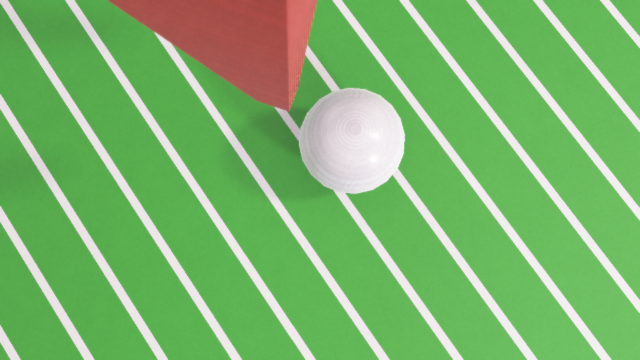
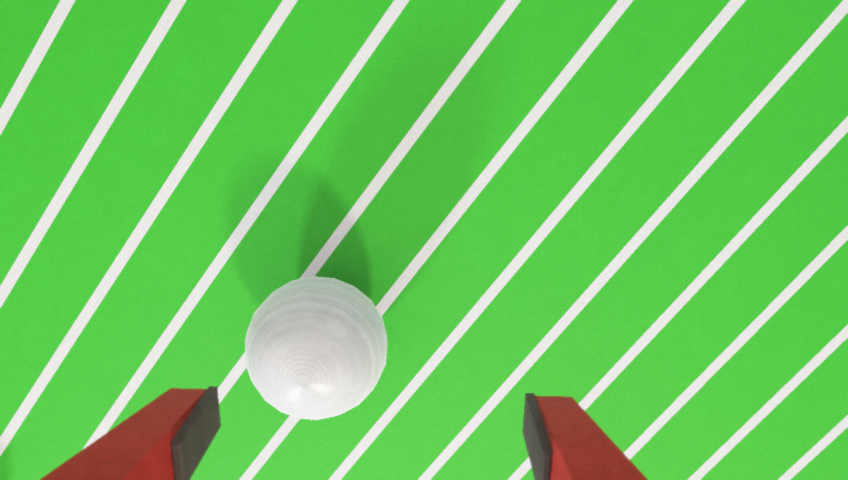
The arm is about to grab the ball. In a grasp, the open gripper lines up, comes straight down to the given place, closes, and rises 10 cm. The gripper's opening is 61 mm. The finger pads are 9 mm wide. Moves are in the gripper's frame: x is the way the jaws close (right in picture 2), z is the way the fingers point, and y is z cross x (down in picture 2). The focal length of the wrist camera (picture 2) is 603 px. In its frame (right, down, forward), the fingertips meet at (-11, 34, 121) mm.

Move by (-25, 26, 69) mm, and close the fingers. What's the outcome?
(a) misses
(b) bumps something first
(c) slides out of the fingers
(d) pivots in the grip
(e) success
e

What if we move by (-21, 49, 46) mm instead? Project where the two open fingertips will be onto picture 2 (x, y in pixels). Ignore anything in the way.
(214, 468) and (420, 472)

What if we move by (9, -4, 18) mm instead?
(285, 348) and (554, 353)

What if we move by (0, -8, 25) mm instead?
(252, 320) and (509, 325)

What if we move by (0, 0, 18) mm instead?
(245, 364) and (511, 369)

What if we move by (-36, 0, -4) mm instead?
(28, 412) and (341, 419)

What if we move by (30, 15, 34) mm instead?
(379, 389) and (612, 394)

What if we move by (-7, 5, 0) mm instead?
(187, 427) and (487, 434)
